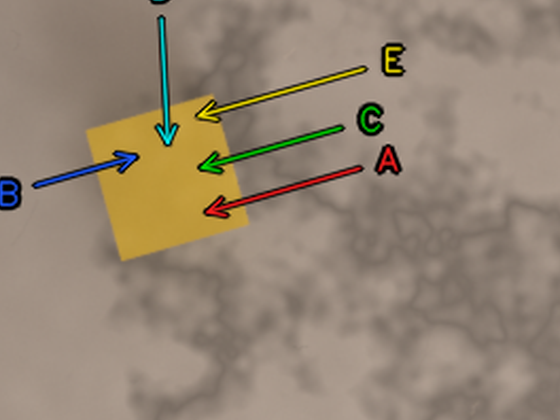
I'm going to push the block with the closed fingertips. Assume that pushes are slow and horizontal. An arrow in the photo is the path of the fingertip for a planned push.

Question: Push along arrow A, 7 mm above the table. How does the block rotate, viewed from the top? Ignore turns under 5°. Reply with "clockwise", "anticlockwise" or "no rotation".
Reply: clockwise
